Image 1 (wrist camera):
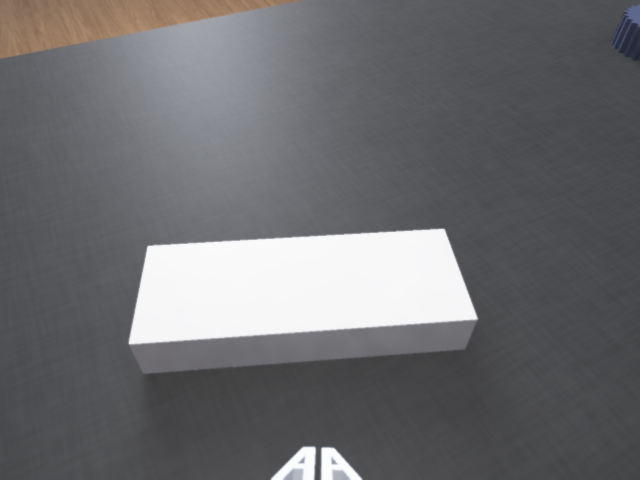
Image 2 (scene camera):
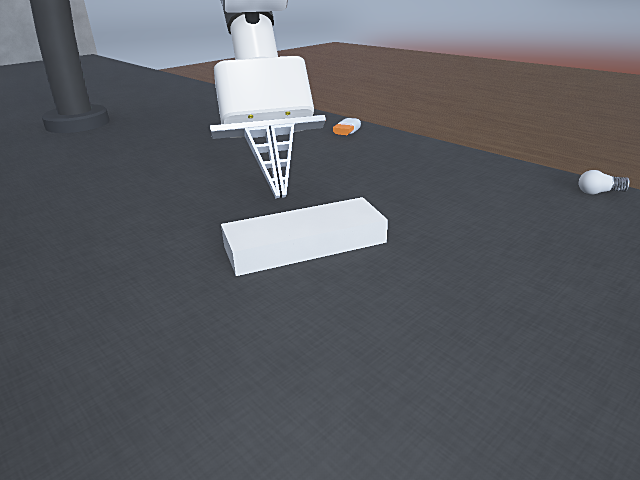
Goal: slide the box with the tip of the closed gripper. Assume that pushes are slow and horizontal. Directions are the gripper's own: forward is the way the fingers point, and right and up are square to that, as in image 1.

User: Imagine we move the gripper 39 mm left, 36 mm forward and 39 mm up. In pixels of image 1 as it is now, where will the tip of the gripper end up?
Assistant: (219, 311)

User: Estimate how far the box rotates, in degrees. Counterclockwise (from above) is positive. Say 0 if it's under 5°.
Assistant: -16

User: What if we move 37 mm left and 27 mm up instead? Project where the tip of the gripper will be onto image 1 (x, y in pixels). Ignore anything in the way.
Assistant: (199, 367)
